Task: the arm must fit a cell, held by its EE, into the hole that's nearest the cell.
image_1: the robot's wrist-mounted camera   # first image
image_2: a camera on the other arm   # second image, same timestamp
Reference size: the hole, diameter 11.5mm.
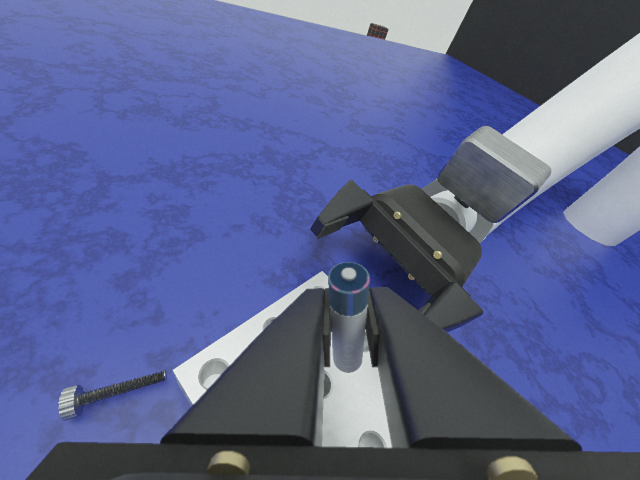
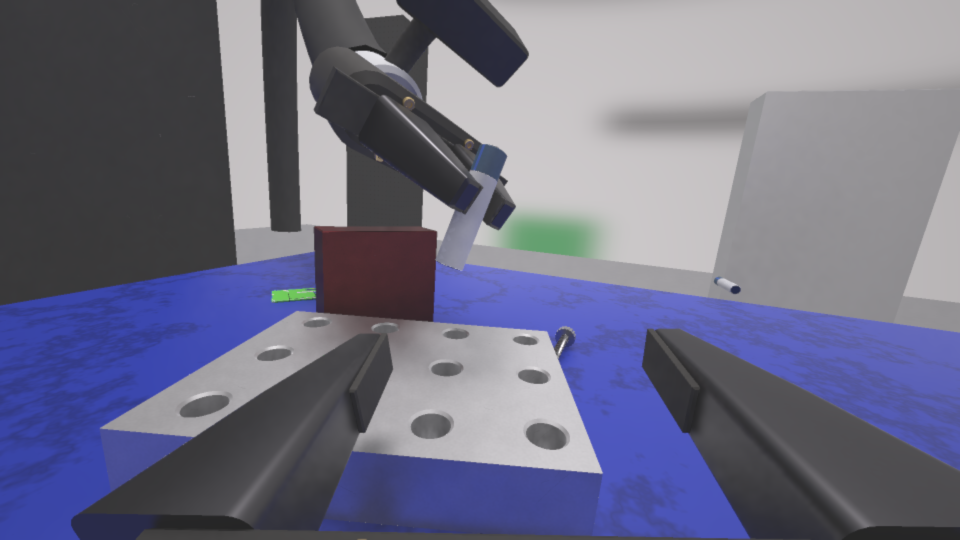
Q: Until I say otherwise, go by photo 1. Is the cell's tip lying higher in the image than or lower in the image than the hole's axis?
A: Lower
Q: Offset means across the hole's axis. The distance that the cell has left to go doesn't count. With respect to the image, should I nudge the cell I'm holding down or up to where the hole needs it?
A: up
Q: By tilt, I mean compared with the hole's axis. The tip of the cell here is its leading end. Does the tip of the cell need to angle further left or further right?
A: Further left
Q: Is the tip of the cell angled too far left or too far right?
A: Too far right
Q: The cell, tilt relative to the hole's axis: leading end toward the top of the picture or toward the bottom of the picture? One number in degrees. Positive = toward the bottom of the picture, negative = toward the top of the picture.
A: 6.0
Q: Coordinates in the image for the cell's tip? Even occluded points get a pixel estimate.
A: x=347, y=358
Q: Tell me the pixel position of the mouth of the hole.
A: x=319, y=383
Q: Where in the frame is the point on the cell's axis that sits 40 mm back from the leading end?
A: x=348, y=286
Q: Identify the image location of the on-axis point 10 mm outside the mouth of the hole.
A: x=325, y=376
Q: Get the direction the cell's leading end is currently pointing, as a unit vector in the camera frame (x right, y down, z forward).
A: [0.06, 0.75, 0.66]
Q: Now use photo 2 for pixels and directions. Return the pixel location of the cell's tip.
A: x=448, y=265
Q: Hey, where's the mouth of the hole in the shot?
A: x=446, y=367
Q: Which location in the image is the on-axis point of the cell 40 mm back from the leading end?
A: x=489, y=160
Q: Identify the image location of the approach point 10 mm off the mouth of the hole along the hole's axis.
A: x=447, y=342
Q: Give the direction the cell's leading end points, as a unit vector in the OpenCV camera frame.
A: [-0.37, 0.93, 0.06]
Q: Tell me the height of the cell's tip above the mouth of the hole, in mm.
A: 39.1 mm
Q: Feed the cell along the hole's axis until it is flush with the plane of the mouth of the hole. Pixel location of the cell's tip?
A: x=443, y=365
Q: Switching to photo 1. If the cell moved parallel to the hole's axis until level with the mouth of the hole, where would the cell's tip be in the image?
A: x=319, y=388
